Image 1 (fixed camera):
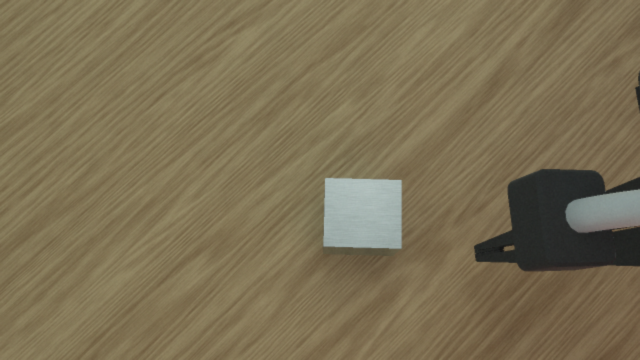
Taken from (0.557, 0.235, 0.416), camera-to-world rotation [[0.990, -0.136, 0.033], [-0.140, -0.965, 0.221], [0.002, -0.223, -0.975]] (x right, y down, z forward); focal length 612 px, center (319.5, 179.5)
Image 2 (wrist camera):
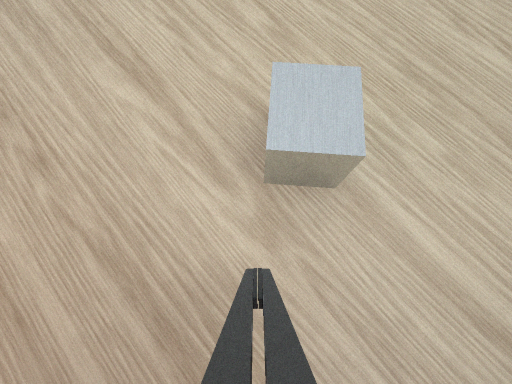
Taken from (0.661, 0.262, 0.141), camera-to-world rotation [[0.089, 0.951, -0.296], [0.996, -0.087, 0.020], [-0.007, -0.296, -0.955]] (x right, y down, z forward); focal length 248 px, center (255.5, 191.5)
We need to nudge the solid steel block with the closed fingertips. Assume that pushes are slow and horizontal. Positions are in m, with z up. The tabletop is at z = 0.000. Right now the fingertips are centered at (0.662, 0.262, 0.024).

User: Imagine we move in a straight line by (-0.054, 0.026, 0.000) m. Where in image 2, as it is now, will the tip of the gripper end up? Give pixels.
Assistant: (298, 158)

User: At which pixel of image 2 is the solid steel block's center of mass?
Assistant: (306, 131)

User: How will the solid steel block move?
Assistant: It slides along with almost no turn.

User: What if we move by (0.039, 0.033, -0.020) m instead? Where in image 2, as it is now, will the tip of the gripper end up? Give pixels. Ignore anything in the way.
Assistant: (332, 350)
